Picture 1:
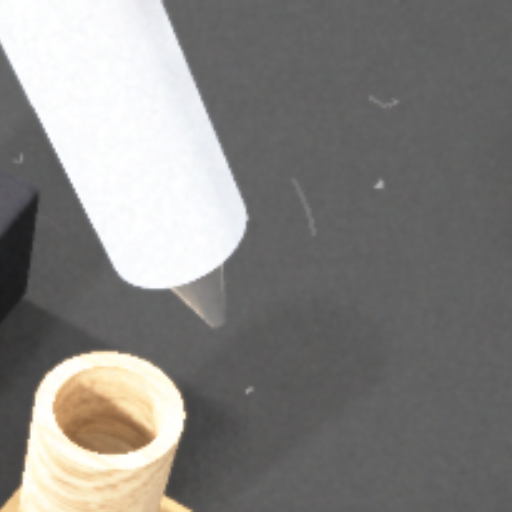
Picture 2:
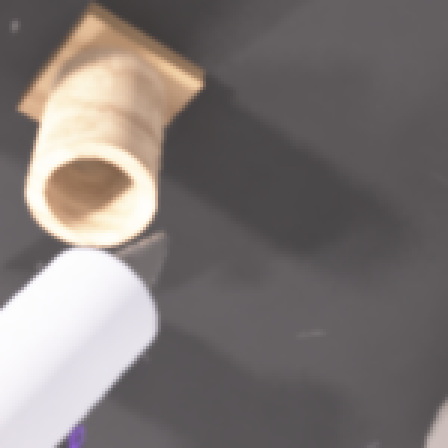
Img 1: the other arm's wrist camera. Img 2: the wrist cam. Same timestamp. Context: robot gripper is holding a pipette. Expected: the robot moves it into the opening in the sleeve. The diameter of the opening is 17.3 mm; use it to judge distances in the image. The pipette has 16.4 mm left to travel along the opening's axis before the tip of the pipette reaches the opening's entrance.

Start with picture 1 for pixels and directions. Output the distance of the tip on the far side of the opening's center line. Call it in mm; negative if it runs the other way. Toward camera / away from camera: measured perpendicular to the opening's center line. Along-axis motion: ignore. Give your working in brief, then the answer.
Picture 1: tip at (217,321), opening at (109,409)
Picture 2: tip at (164,239), opening at (90,196)
Let g be the gap along the axis, d the offset away from picture 1's camera, and s the offset to the right in picture 1
s ≈ 12.3 mm
In picture 1 it looks 15.5 mm out along the axis: 0.61 g + 0.79 d - 0.03 s = 15.5
In picture 2 it looks 5.0 mm out along the axis: 0.61 g - 0.79 d + 0.07 s = 5.0
Solving: g = 16.4 mm, d = 7.4 mm
Answer: 7.4

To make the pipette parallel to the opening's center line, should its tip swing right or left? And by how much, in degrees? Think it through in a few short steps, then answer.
Tip at (217,321)
50 mm back along its center line: (103,72)
If it were straight, that would be at (293,54)
The difference has a component of 181.3 px left
At about 8.23 px/mm, that's 181.3 / 8.23 = 22.0 mm
Its rear end leans asin(22.0 / 50) = 26° that way, so its tip points right
Answer: left, 26 deg

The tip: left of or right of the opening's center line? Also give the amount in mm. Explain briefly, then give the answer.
Tip at (217,321), opening at (109,409)
Gap along the axis ≈ 16.4 mm
Pushed straight in, it lands at (197,389)
Its miss has a component of 81.1 px right
Scale that way ≈ 6.6 px/mm
Offset = 81.1 / 6.6 = 12.3 mm
Answer: right, 12.3 mm
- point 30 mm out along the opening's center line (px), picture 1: (137,280)
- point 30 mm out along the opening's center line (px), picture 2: (71,310)
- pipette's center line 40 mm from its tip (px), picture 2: (24,379)
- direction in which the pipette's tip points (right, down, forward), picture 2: [0.62, -0.50, 0.60]
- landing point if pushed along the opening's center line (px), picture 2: (169,179)
